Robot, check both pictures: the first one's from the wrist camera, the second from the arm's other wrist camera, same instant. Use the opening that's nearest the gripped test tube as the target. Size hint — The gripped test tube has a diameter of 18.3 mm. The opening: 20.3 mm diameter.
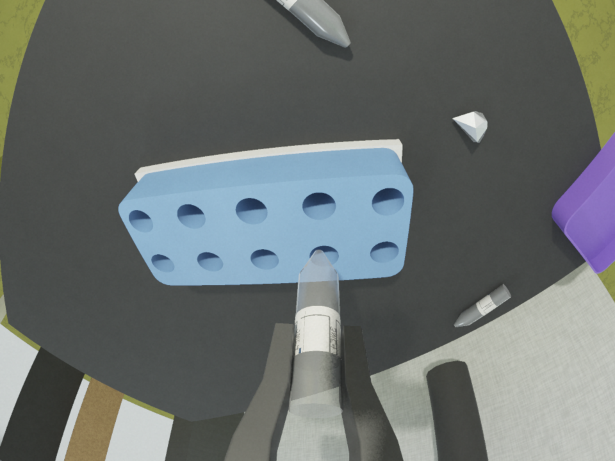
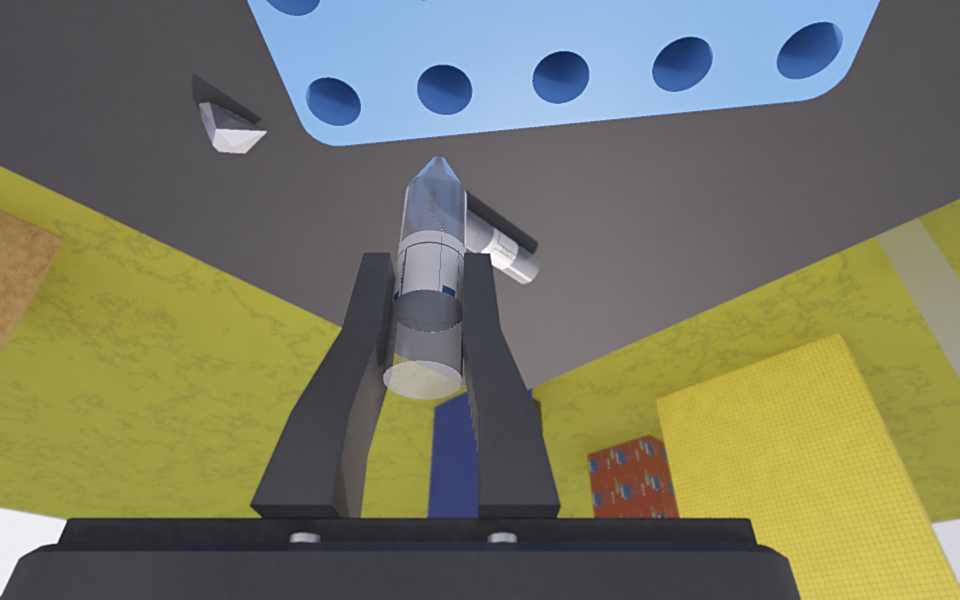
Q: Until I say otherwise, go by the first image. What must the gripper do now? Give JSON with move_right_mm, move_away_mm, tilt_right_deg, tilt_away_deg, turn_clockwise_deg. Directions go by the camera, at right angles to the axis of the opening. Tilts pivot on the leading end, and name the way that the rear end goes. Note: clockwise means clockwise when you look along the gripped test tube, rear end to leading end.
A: {"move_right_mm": 0.1, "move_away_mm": 0.0, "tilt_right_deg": 1, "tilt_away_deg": 0, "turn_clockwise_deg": 0}
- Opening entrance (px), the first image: (319, 206)
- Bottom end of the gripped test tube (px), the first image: (318, 253)
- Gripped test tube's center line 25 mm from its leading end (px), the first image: (318, 292)
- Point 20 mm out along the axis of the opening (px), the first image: (319, 227)
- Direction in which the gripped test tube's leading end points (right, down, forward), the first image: [0.04, -0.63, 0.77]
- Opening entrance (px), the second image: (444, 90)
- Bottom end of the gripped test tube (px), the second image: (438, 162)
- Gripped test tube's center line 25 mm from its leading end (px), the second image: (434, 217)
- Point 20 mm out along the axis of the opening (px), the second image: (441, 123)
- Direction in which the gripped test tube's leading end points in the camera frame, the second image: [0.00, -0.80, 0.61]
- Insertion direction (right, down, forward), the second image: [0.01, -0.80, 0.61]
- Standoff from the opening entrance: 40.6 mm
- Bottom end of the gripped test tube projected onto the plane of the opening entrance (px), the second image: (445, 90)
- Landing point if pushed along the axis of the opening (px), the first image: (318, 206)
